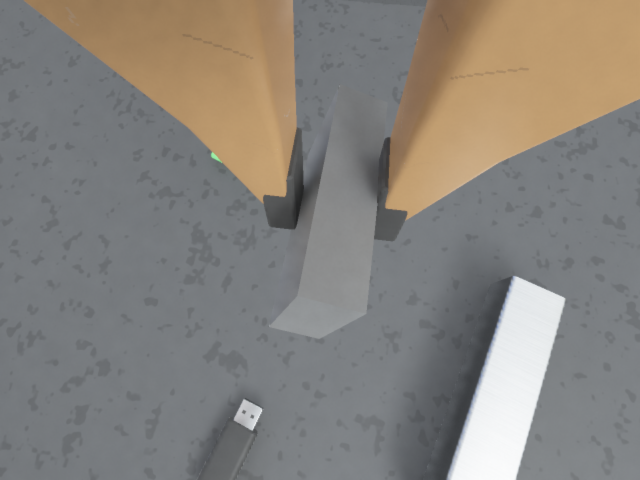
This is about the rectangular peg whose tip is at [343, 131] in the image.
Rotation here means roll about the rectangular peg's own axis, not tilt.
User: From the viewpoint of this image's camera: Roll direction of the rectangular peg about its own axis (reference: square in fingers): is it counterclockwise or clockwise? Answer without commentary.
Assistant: Clockwise
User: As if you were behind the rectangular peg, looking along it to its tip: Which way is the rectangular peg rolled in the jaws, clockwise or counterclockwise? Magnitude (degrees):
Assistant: 16° clockwise
